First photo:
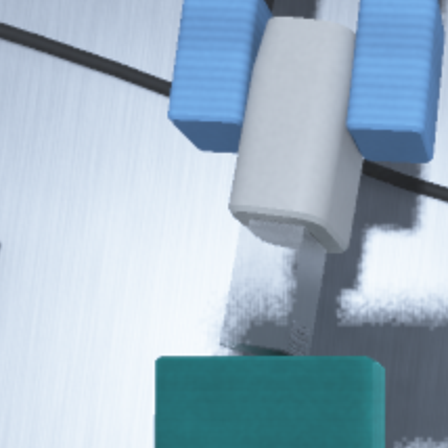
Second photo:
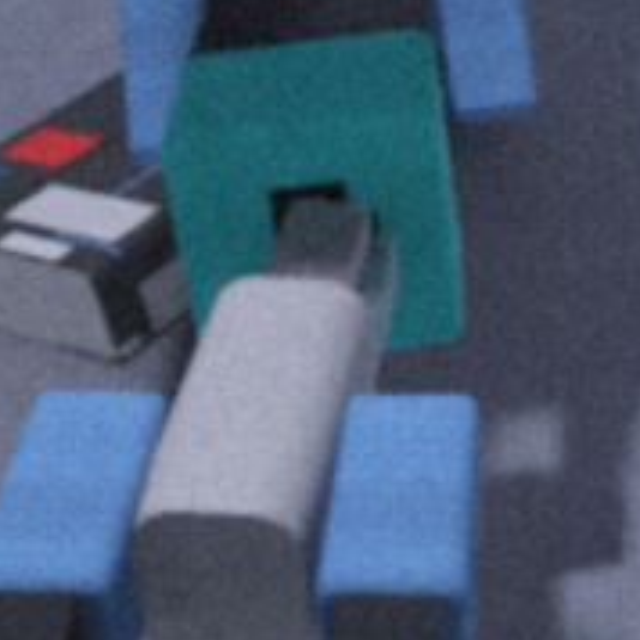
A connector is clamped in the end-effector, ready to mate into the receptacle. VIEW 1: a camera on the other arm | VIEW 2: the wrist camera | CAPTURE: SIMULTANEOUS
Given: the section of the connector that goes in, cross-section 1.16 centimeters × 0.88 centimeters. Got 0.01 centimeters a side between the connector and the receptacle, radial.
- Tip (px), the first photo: (269,354)
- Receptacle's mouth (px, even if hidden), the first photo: (281,361)
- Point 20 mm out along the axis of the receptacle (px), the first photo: (282,196)
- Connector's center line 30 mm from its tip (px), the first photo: (310,117)
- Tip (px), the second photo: (335,255)
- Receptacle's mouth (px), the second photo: (316,243)
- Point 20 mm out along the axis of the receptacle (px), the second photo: (301,383)
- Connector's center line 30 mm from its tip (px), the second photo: (255,509)
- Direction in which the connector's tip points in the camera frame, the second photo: [0.06, -0.44, 0.90]
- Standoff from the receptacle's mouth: 0.9 mm
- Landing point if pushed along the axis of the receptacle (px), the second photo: (335,249)
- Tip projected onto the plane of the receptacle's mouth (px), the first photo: (269,361)
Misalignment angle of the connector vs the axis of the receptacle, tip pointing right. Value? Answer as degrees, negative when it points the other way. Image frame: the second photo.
8
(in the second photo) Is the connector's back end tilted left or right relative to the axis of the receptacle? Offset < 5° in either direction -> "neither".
Left
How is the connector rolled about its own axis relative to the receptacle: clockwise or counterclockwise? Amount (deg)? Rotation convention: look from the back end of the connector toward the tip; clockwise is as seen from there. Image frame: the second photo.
Clockwise, 6°
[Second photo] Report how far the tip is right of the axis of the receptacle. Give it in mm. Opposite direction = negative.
1.7
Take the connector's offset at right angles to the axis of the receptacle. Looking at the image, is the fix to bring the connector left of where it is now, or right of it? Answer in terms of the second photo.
The fix is to bring it left.
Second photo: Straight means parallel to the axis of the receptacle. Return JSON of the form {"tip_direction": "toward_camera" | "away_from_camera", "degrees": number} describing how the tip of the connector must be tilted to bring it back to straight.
{"tip_direction": "away_from_camera", "degrees": 5}
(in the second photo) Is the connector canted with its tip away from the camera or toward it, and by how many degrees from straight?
Tip toward the camera, 5°
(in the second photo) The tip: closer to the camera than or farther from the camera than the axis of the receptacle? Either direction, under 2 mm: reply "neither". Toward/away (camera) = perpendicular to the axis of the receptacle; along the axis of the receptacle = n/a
neither
